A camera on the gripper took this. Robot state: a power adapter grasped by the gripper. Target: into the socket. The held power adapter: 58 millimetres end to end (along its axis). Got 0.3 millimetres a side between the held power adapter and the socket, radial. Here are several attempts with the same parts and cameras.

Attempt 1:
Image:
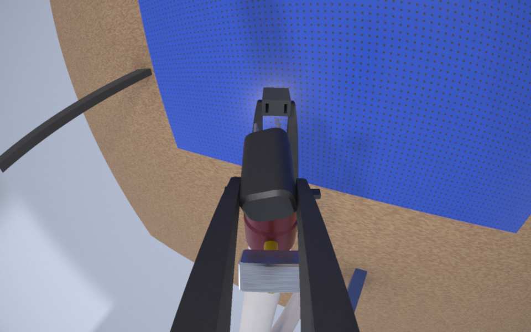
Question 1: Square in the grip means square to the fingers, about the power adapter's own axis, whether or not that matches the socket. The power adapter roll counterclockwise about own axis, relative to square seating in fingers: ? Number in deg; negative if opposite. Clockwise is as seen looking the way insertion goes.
+17
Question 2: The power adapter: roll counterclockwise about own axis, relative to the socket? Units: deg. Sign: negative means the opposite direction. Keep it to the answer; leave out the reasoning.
+17
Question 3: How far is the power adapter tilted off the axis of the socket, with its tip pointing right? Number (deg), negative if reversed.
-2
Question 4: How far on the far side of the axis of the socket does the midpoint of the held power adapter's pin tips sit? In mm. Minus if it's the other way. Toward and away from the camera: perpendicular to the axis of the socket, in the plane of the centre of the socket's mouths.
-1
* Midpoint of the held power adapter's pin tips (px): [267, 124]
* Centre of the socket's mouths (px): [276, 108]
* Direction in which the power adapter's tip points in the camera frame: [-0.02, -0.69, 0.72]

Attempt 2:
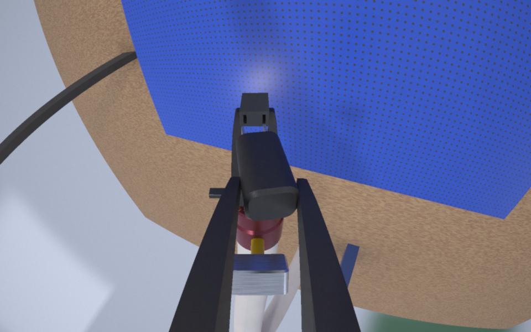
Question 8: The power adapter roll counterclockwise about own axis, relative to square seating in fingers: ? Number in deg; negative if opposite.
0
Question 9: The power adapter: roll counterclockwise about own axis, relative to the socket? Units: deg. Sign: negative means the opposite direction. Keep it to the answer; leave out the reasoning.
0
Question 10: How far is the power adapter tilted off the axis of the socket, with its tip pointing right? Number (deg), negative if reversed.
-9
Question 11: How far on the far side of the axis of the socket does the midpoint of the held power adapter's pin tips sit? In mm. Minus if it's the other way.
-5
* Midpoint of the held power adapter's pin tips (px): [253, 129]
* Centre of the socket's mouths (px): [254, 119]
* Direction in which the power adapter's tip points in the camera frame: [-0.19, -0.63, 0.75]

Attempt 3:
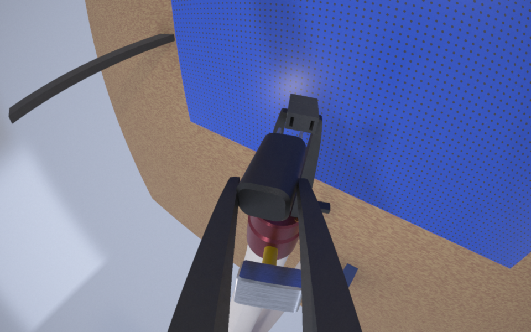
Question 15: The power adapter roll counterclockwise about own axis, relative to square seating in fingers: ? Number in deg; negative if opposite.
0
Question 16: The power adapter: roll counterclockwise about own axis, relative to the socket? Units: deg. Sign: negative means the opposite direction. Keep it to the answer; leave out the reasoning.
+7
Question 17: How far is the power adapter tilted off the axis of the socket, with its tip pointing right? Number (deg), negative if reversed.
+8
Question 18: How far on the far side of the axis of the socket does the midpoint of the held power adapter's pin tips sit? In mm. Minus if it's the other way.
+1
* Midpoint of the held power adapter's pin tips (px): [290, 133]
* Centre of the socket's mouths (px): [301, 123]
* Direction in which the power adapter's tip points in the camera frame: [0.26, -0.58, 0.77]

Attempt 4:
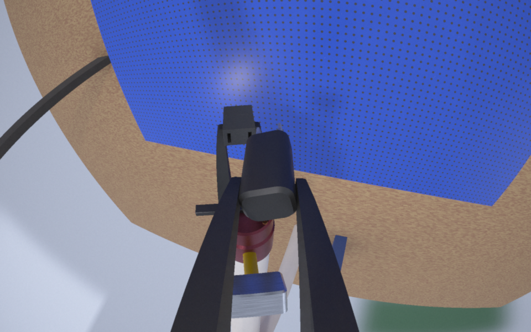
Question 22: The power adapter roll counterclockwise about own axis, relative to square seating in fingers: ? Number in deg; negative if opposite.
+15
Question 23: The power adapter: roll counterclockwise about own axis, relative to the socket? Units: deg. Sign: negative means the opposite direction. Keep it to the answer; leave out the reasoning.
+15
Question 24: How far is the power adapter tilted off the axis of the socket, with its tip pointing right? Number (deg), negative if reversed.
+8
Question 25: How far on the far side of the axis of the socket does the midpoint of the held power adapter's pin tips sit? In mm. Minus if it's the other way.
-5
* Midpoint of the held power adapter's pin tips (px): [269, 129]
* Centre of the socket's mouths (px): [239, 137]
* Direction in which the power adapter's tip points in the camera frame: [0.01, -0.64, 0.77]

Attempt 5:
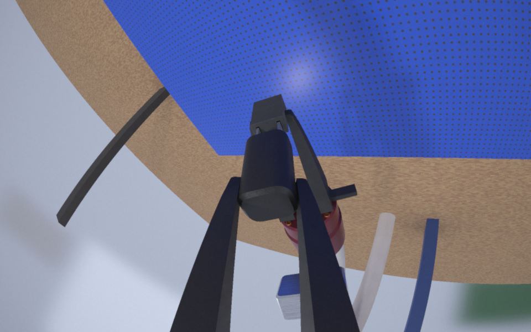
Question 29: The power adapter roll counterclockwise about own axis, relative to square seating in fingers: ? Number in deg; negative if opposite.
+21
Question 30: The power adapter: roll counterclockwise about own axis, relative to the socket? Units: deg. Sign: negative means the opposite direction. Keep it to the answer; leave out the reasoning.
0
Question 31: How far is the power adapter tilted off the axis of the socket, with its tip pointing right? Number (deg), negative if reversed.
0
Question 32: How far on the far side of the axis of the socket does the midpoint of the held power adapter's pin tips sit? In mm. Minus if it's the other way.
0
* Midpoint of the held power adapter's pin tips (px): [269, 129]
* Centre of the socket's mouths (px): [269, 128]
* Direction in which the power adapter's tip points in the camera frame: [0.01, -0.64, 0.77]
